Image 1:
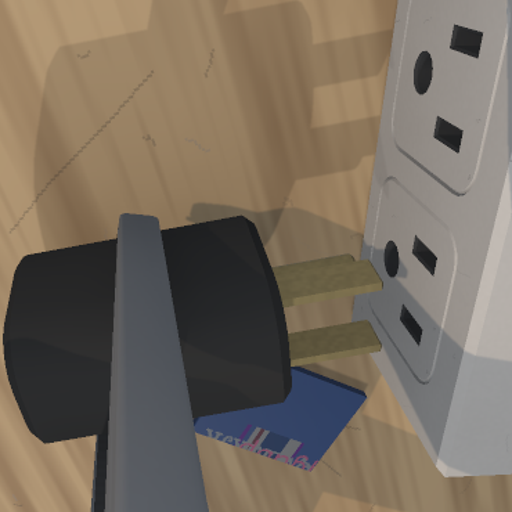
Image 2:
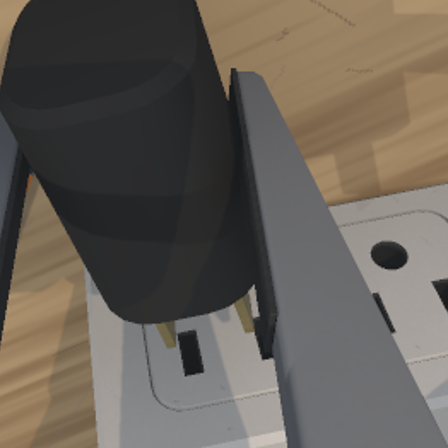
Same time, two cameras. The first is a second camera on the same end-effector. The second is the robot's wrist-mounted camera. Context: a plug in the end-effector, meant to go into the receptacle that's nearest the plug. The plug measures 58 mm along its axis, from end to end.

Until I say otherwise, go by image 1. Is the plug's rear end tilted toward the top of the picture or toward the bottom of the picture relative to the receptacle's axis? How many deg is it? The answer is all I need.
8.4° down
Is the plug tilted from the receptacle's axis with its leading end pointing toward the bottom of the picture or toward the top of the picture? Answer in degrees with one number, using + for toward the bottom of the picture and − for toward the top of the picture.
-8.4
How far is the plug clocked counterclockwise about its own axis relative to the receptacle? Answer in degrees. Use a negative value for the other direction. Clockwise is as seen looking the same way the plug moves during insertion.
-7.0
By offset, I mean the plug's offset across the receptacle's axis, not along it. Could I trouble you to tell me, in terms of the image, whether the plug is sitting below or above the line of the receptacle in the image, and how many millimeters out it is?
Below, 1.6 mm
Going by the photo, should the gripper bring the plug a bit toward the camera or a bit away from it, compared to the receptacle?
A bit toward the camera, 1.1 mm.
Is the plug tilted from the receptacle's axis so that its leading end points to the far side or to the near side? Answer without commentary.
near side
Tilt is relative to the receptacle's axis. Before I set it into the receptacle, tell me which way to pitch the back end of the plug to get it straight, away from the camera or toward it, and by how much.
Toward the camera by 4.9°
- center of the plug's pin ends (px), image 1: (365, 286)
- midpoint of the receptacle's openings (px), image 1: (404, 275)
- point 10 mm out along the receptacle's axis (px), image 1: (345, 277)
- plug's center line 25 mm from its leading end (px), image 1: (217, 312)
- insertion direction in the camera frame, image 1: [1.00, -0.03, 0.04]
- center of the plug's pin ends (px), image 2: (207, 296)
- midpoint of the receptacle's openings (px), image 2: (221, 318)
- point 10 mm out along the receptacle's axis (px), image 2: (217, 280)
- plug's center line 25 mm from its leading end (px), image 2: (166, 198)
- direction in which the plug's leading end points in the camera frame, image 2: [0.27, 0.78, 0.56]
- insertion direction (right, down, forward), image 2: [0.11, 0.82, 0.56]
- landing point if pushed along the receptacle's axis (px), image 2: (210, 319)
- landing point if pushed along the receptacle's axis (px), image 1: (402, 285)
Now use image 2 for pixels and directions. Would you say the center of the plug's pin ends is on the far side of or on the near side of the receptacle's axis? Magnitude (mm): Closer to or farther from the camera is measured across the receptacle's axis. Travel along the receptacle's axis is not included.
0.0 mm
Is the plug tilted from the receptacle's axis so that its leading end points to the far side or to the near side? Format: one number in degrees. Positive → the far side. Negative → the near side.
0.9
